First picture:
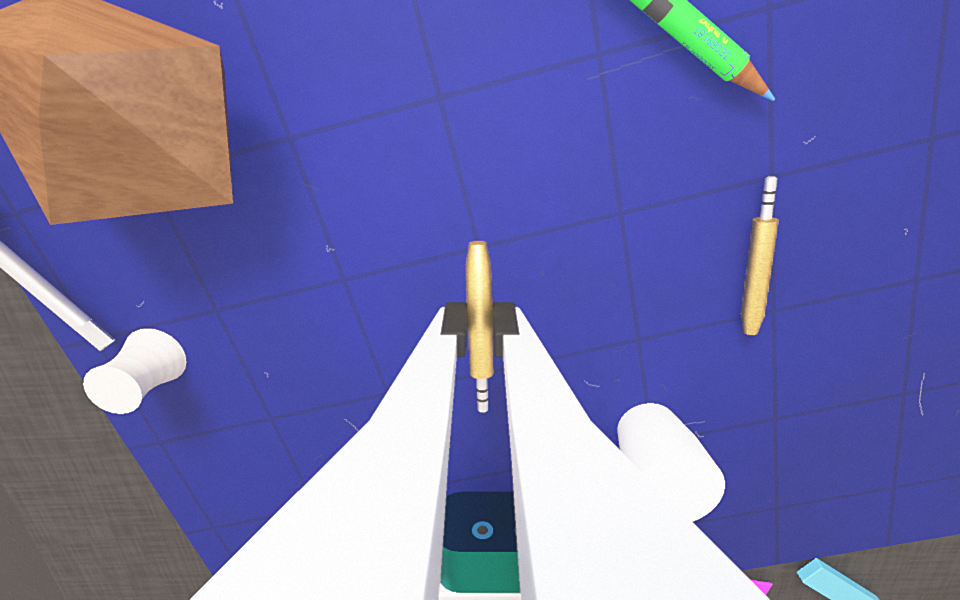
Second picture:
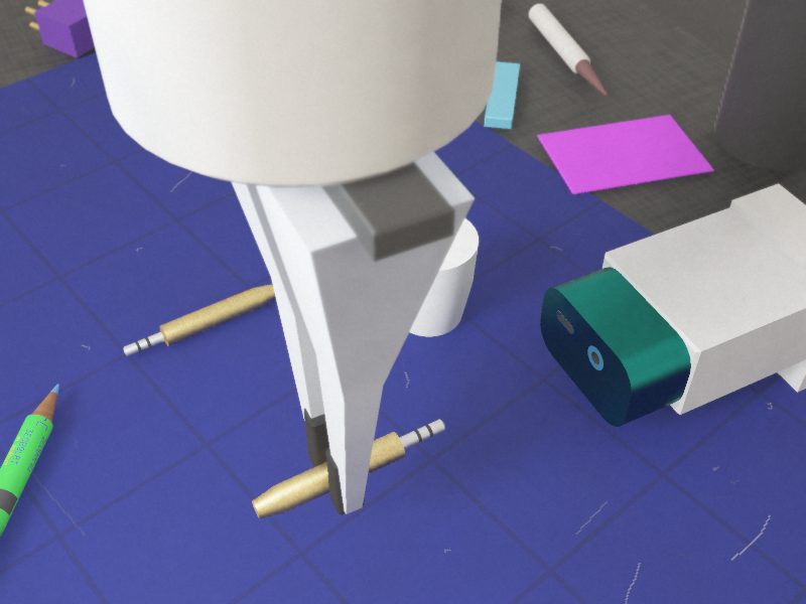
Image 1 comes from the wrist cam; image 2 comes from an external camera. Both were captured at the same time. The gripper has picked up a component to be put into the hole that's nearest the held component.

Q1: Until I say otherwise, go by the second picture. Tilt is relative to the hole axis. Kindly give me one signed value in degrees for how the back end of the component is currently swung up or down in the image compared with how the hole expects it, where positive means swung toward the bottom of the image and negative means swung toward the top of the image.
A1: +2°

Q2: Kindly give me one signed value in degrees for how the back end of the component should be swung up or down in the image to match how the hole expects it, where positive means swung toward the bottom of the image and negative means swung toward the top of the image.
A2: -2°

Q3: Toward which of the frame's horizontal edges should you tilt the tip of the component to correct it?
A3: Toward the bottom edge

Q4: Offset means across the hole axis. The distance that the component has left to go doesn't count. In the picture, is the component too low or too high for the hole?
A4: It's too low in the picture.

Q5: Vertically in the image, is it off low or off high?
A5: Low

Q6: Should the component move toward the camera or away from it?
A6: toward
